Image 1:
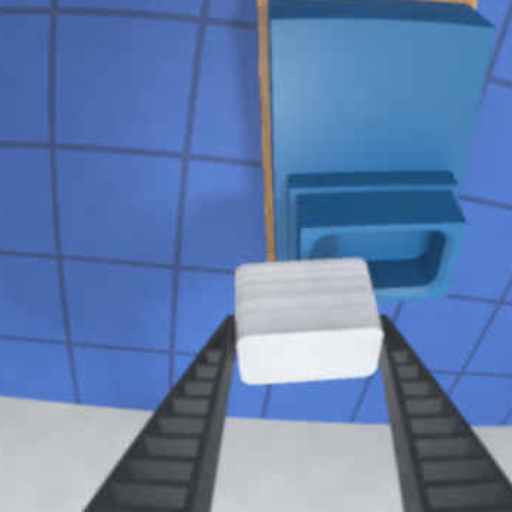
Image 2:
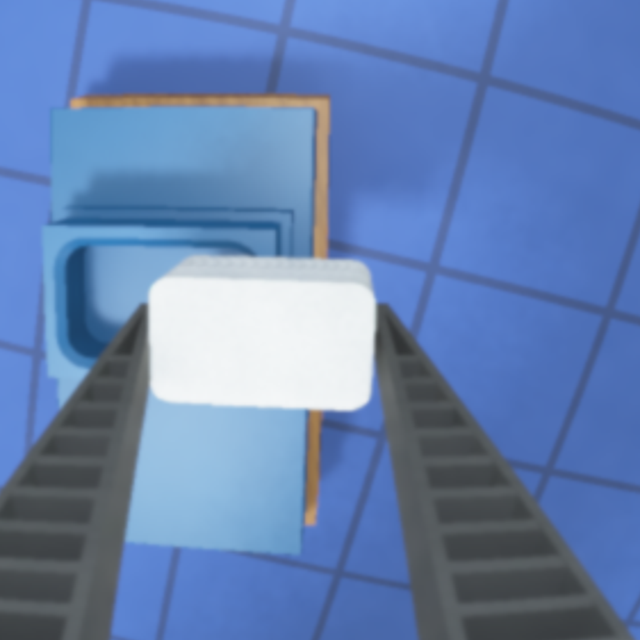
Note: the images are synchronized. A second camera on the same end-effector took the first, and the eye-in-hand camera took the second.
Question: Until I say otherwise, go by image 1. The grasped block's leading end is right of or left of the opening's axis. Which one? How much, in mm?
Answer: left, 24.1 mm
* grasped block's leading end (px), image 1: (301, 286)
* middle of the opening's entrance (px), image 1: (380, 266)
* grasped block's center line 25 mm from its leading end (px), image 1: (309, 356)
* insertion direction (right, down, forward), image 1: [-0.10, -0.77, 0.63]
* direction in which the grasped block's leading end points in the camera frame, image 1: [-0.10, -0.77, 0.63]
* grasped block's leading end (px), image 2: (273, 311)
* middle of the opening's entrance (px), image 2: (155, 306)
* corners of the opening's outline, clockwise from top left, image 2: (61, 246), (253, 250), (252, 368), (65, 359)
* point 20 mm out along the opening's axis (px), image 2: (131, 329)
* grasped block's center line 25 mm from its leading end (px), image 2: (260, 343)
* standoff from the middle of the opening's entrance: 5.4 mm
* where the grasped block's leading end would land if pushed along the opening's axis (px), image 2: (275, 305)
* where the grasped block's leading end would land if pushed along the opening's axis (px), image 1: (299, 273)
